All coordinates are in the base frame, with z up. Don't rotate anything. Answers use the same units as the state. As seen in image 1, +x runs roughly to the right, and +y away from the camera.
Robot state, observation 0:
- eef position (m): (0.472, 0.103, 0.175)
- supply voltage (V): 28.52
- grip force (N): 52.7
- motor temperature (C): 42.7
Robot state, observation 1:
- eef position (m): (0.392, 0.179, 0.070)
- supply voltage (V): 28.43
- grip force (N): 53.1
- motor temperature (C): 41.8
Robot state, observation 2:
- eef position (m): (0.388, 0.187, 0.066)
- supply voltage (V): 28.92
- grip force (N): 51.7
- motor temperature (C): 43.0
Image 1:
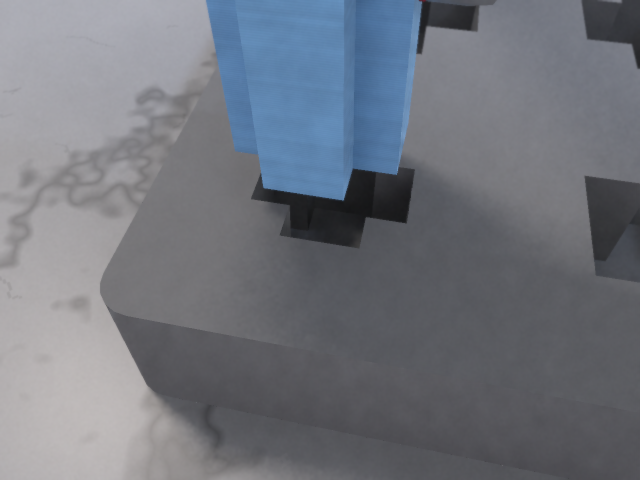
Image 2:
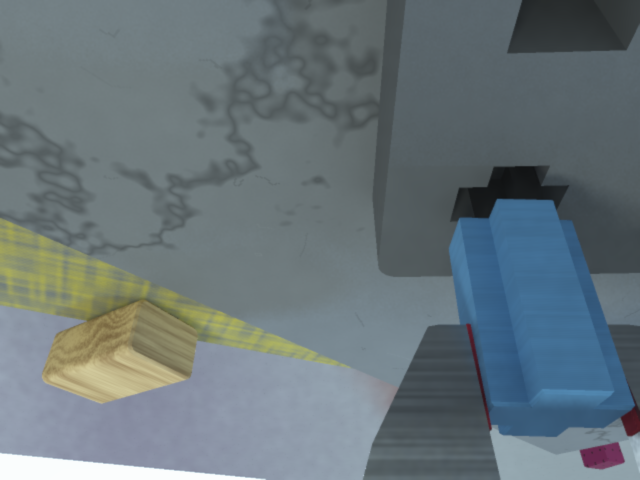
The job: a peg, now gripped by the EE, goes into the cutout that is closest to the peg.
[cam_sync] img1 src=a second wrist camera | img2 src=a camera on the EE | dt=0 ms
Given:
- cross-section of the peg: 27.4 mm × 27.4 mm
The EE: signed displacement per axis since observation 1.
(-0.004, 0.008, -0.004)
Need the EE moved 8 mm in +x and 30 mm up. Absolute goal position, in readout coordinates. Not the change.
(0.396, 0.187, 0.096)
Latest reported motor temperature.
43.0 C
